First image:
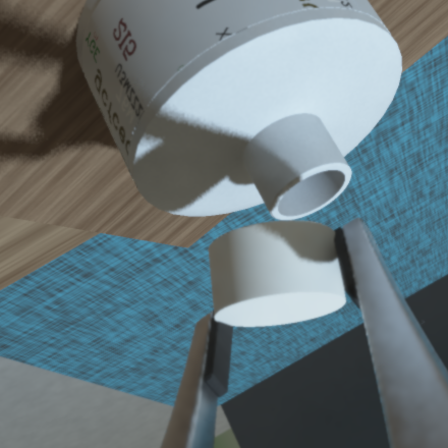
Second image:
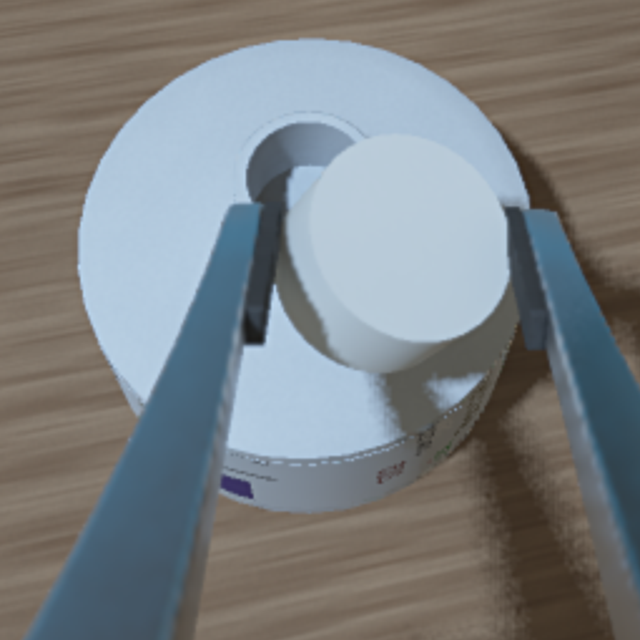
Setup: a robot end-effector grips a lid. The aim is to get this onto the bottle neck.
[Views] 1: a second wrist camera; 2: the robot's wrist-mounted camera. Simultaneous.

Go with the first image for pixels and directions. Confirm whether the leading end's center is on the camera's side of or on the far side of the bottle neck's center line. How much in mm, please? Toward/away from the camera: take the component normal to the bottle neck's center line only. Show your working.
The first image: leading end at (272, 242), bottle neck at (311, 193)
The second image: leading end at (369, 272), bottle neck at (307, 175)
Let g be the gap along the axis, d the offset away from the first image's camera, and s the offset to the right in the first image
s ≈ -11.7 mm
In the first image it looks 4.3 mm out along the axis: 0.91 g + 0.41 d + 0.02 s = 4.3
In the second image it looks -11.8 mm out along the axis: 0.44 g + 0.87 d + 0.24 s = -11.8
Solving: g = 12.5 mm, d = -16.6 mm
=> 16.6 mm to the camera's side
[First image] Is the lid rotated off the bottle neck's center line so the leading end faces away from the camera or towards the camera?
Towards
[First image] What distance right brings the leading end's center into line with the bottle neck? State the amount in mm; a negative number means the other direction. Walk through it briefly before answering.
Leading end at (272, 242), bottle neck at (311, 193)
Gap along the axis ≈ 12.4 mm
Pushed straight on, it lands at (244, 190)
Its miss has a component of 57.0 px left
Scale that way ≈ 4.88 px/mm
Offset = 57.0 / 4.88 = 11.7 mm
=> 11.7
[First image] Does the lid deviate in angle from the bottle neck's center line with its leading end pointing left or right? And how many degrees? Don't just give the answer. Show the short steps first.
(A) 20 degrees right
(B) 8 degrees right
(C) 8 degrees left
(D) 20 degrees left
Leading end at (272, 242)
10 mm back along its center line: (278, 293)
If it were straight, that would be at (296, 286)
The difference has a component of 18.8 px left
At about 5.45 px/mm, that's 18.8 / 5.45 = 3.4 mm
Its tail end leans asin(3.4 / 10) = 20° that way, so its leading end points right
=> A
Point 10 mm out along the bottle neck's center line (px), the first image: (333, 231)
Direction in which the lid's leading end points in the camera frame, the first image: [-0.14, -0.93, 0.34]
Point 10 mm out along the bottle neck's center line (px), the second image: (306, 141)
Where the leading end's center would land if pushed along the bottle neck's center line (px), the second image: (367, 309)
